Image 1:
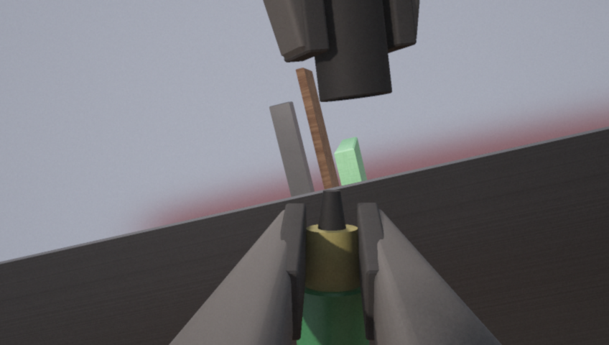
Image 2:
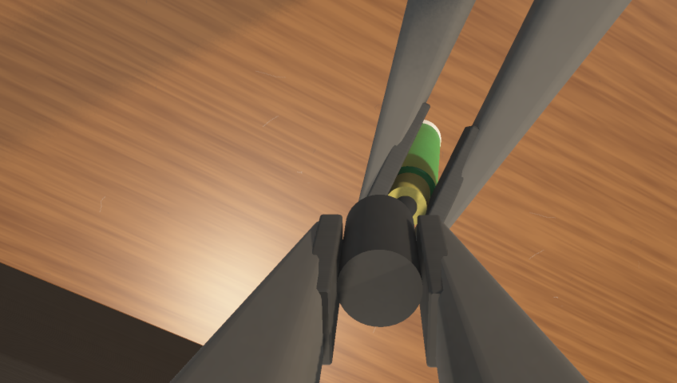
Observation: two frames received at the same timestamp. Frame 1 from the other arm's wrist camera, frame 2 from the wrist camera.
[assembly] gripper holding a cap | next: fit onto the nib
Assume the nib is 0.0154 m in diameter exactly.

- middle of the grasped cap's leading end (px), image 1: [355, 97]
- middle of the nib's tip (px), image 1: [331, 190]
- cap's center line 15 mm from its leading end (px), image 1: [349, 39]
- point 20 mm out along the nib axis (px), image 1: [331, 115]
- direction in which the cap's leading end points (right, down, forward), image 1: [0.12, 0.99, 0.08]
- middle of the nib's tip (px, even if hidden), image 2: [403, 216]
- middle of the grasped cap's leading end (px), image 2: [379, 226]
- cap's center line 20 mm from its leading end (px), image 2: [379, 256]
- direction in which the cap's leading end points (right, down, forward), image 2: [0.06, -0.32, 0.94]
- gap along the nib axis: 24.5 mm
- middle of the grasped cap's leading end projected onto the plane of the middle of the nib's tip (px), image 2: [387, 200]
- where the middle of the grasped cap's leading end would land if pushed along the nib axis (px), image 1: [356, 191]

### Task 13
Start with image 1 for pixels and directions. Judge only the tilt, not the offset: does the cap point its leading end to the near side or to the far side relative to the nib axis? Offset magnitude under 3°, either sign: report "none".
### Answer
none

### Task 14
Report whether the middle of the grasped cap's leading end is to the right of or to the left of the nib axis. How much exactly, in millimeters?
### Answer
6.5 mm right

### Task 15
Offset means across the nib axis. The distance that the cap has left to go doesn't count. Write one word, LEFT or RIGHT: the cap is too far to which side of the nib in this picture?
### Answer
RIGHT

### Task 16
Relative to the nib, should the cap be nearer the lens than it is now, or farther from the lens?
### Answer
Farther

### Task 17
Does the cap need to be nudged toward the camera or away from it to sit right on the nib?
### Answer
Away from it

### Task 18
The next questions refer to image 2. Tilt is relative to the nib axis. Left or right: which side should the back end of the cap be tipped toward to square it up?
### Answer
Left

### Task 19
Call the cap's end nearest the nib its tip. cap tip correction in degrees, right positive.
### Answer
6
